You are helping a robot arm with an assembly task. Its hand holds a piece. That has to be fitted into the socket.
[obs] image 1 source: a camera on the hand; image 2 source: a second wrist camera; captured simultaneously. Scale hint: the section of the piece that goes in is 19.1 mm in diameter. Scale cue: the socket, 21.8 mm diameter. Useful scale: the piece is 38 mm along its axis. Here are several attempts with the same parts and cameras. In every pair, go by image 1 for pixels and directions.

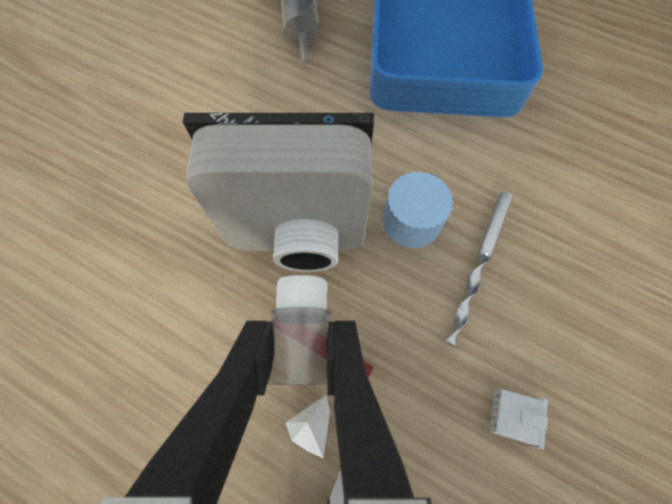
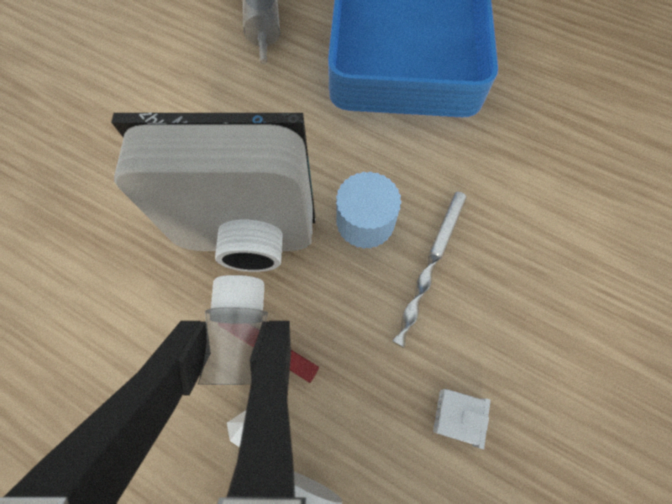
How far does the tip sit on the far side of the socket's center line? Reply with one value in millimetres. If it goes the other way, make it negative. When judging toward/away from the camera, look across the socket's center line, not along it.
-11.2

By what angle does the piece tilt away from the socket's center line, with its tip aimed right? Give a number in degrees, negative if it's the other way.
-1
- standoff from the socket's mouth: 12.0 mm

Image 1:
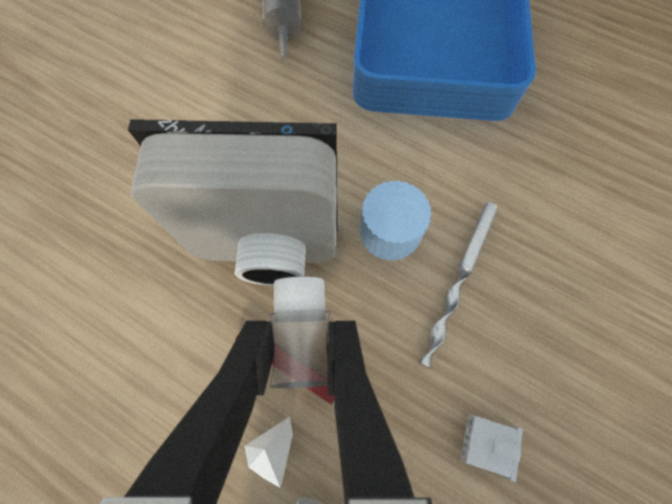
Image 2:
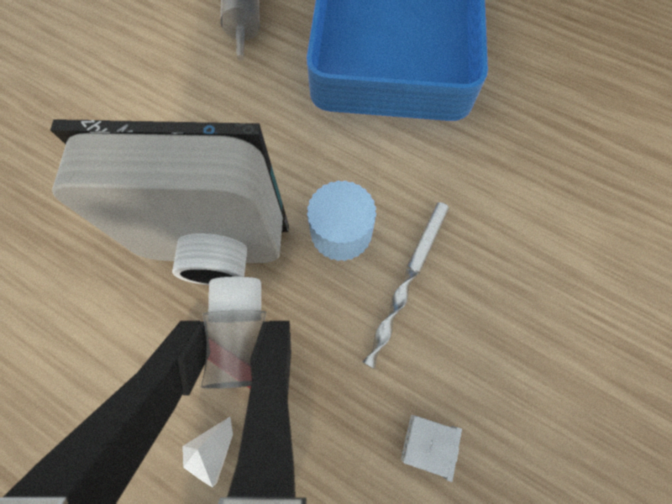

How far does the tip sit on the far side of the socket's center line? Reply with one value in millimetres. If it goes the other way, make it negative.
-7.8

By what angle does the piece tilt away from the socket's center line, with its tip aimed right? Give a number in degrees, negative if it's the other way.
-5
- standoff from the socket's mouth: 2.8 mm

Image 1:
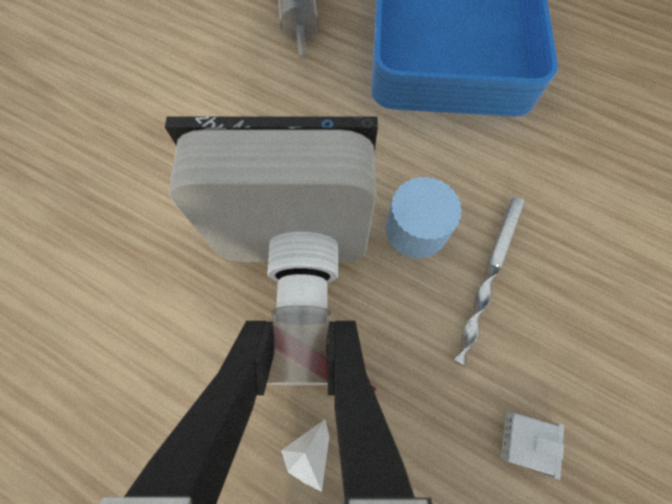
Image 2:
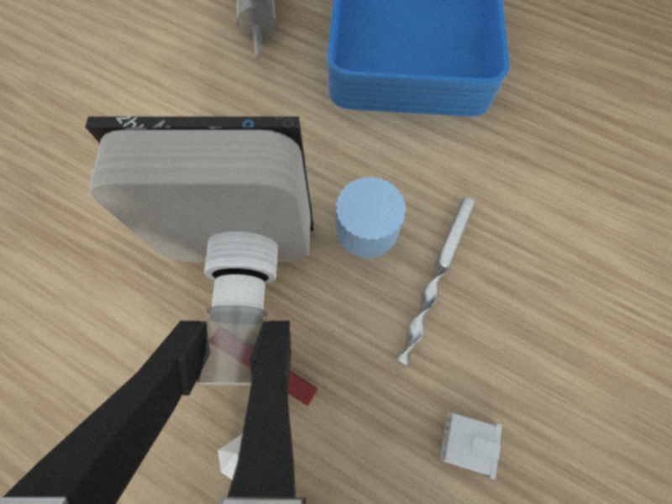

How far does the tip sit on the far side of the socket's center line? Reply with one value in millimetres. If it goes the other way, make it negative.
0.0

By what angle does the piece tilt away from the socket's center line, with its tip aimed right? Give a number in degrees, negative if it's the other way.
0
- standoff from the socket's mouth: 2.0 mm
